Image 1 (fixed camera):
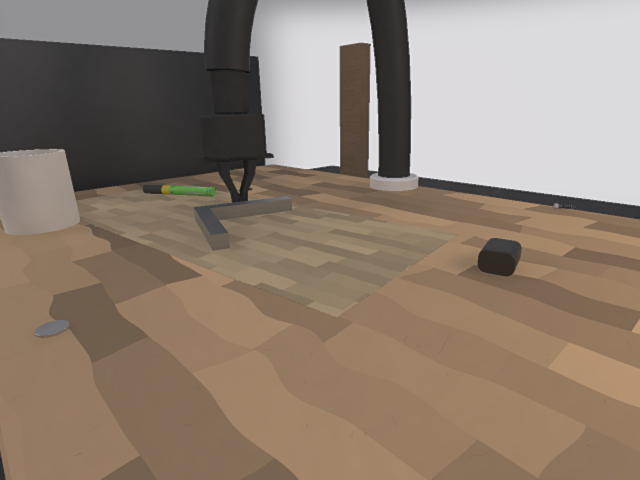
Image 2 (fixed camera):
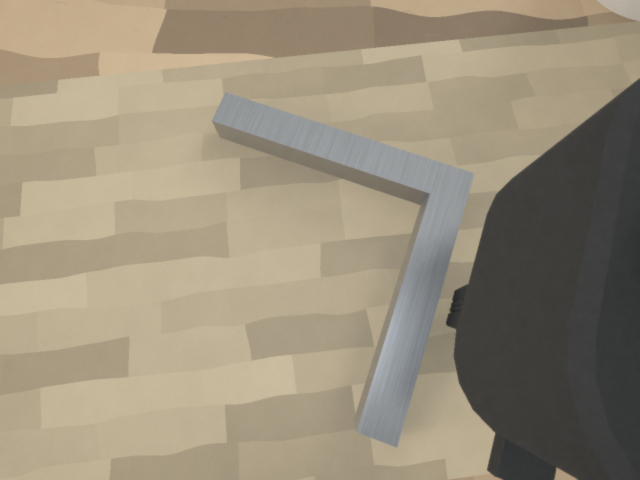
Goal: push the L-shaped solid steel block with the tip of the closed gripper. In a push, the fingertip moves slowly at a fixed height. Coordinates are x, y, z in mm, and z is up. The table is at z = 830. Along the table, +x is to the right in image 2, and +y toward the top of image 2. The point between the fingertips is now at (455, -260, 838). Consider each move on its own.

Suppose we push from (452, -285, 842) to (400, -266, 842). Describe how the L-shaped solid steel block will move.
It slides, and turns clockwise by about 20° (seen from above).

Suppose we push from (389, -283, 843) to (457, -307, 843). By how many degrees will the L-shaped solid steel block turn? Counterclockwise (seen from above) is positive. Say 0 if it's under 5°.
33

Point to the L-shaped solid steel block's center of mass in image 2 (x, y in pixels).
(370, 222)

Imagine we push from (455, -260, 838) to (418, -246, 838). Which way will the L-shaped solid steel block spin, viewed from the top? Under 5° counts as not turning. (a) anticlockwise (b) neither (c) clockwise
c

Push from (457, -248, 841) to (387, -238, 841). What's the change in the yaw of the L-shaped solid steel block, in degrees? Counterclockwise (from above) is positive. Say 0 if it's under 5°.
-22

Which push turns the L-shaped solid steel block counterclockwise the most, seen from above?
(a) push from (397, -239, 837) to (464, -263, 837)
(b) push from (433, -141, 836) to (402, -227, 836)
(a)

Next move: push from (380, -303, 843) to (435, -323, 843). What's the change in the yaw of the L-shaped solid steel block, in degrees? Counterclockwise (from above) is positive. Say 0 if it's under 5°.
23
